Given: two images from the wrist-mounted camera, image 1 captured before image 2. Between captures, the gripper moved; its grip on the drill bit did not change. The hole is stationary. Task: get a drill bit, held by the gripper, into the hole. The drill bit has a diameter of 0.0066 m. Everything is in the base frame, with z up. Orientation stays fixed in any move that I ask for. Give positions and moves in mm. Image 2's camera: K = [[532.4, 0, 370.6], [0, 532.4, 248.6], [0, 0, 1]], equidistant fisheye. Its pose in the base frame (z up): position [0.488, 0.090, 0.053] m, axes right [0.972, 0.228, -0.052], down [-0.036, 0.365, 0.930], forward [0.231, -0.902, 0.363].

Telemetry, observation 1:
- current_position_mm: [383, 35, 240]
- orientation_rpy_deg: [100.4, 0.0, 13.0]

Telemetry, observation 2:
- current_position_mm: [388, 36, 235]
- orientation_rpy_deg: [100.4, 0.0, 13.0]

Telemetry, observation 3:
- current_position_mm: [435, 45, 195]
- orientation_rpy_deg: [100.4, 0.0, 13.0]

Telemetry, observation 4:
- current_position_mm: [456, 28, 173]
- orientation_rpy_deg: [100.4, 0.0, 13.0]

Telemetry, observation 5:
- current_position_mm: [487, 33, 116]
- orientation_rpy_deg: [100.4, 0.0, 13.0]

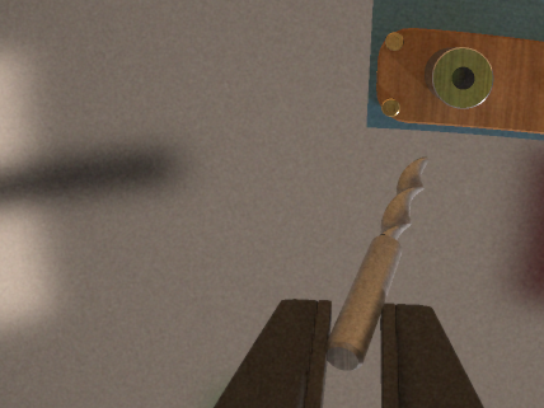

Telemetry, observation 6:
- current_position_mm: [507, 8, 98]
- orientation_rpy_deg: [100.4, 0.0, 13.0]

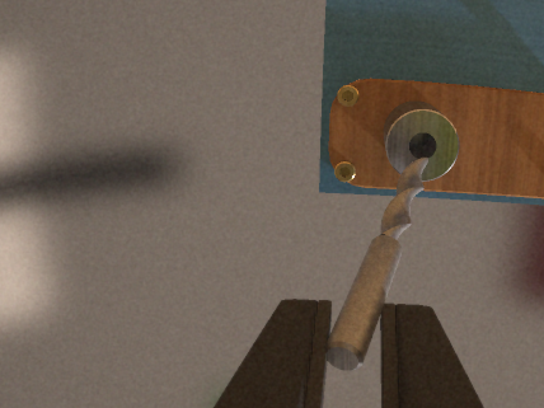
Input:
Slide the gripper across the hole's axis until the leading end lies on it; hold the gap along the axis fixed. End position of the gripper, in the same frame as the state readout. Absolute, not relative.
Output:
[508, 8, 94]
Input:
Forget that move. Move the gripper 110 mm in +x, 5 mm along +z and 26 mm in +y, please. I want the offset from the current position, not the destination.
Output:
[110, 26, 5]
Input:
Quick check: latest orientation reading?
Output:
[100.4, 0.0, 13.0]
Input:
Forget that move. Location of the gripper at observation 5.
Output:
[487, 33, 116]
